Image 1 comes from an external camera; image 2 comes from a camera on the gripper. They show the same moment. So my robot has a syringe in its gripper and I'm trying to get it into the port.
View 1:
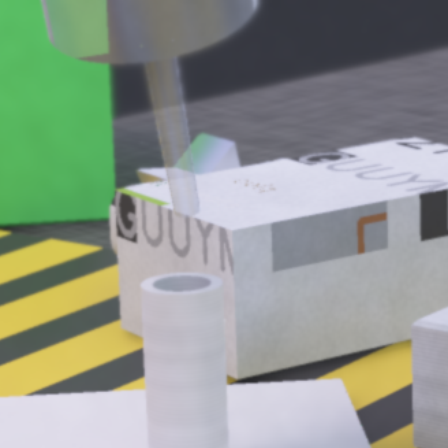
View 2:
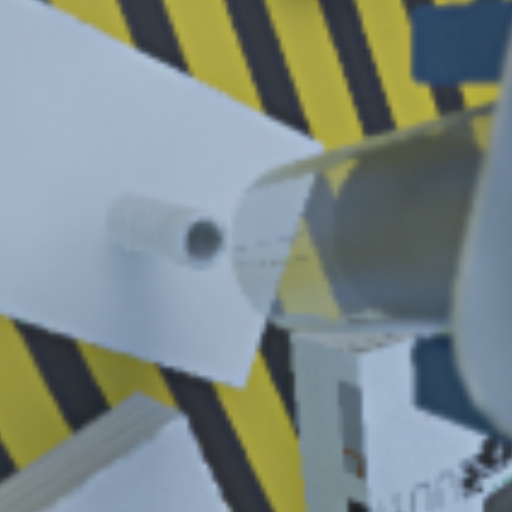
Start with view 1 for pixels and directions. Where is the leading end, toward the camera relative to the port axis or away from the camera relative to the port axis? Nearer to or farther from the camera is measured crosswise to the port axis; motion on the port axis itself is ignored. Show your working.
View 1: leading end at (187, 211), port at (181, 283)
View 2: leading end at (237, 257), port at (203, 240)
Let g be the gap along the axis, d the offset away from view 1's camera, and s the offset to the right in view 1
s ≈ 0.9 mm
In view 1 it looks 7.9 mm out along the axis: 0.96 g + 0.27 d = 7.9
In view 2 it looks 5.4 mm out along the axis: 0.56 g + 0.82 d - 0.12 s = 5.4
Solving: g = 7.8 mm, d = 1.4 mm
Answer: away
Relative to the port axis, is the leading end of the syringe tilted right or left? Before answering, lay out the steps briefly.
Leading end at (187, 211)
20 mm back along its center line: (158, 49)
If it were straight, that would be at (180, 31)
The difference has a component of 22.2 px left
At about 9.32 px/mm, that's 22.2 / 9.32 = 2.4 mm
Its tail end leans asin(2.4 / 20) = 7° that way, so its leading end points right
Answer: right
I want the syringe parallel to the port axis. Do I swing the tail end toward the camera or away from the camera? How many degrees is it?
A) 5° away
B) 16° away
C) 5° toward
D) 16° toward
B
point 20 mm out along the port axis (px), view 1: (174, 105)
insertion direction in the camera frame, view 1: [0.05, 0.98, 0.21]
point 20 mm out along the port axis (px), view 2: (282, 261)
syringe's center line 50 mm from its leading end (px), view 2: (413, 230)
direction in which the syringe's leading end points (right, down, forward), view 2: [-0.57, 0.18, 0.80]
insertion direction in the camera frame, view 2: [-0.73, -0.05, 0.69]
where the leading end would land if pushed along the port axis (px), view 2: (208, 249)
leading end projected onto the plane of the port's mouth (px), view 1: (190, 279)
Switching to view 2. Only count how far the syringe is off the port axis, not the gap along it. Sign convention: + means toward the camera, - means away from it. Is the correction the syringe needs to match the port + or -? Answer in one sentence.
The correction is +.
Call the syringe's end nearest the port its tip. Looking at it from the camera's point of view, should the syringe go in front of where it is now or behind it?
front
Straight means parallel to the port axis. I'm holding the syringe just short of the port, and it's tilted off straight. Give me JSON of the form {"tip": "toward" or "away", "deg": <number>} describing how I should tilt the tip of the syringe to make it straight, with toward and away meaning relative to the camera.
{"tip": "toward", "deg": 15}
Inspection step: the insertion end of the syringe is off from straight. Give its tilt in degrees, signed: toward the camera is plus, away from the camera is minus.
-15°
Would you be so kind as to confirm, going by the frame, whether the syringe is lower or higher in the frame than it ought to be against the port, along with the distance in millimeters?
Lower, 1.1 mm
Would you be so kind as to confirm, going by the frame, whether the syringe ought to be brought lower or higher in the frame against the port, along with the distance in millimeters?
Higher, 1.1 mm
